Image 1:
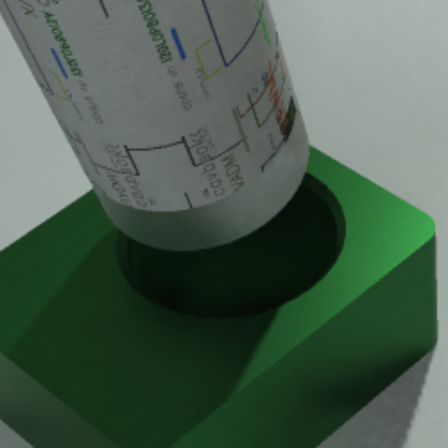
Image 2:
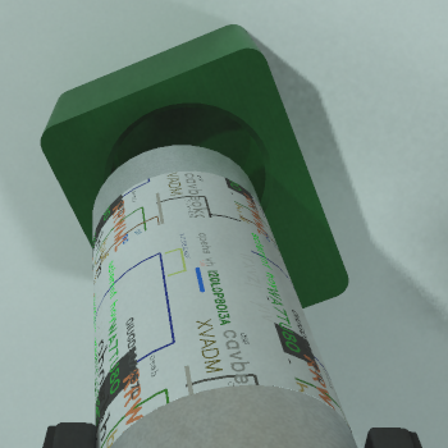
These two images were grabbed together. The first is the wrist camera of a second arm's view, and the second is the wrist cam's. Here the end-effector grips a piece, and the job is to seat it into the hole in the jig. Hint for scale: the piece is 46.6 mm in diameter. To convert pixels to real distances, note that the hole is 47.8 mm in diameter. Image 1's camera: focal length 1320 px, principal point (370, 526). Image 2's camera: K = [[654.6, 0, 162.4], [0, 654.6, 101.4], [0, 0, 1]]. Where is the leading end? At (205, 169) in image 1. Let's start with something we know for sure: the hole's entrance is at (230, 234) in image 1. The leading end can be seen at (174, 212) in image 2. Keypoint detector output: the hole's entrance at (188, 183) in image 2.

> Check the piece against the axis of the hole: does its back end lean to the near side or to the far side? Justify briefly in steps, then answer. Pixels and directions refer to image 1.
If it were straight, the piece would be seen about 51° from end-on
It's seen about 45° from end-on
Its back end leans 51 - 45 = 6° to the near side, so its leading end points to the far side
Answer: near side

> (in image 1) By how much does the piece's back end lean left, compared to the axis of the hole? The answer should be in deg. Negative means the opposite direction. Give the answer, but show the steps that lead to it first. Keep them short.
Leading end at (205, 169)
30 mm back along its center line: (163, 65)
If it were straight, that would be at (181, 49)
The difference has a component of 21.2 px left
At about 5.1 px/mm, that's 21.2 / 5.1 = 4.2 mm
Its back end leans asin(4.2 / 30) = 8° that way, so its leading end points right
Answer: 8

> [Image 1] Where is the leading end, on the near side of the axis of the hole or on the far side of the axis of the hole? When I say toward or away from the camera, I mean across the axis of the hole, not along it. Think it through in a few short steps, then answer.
Image 1: leading end at (205, 169), hole at (230, 234)
Image 2: leading end at (174, 212), hole at (188, 183)
Let g be the gap along the axis, d the offset away from image 1's camera, and s the offset to the right in image 1
s ≈ -2.7 mm
In image 1 it looks 14.3 mm out along the axis: 0.75 g + 0.67 d = 14.3
In image 2 it looks -4.9 mm across the axis (right is positive): -0.94 d + 0.35 s = -4.9
Solving: g = 15.3 mm, d = 4.2 mm
Answer: far side
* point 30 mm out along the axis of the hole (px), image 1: (209, 124)
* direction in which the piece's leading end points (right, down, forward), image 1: [0.17, 0.44, 0.88]
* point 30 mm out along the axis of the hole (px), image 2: (194, 232)
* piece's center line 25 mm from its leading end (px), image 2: (186, 272)
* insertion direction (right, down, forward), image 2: [-0.02, -0.31, 0.95]
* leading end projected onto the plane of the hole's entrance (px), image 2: (173, 188)
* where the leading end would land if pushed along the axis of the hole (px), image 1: (216, 223)
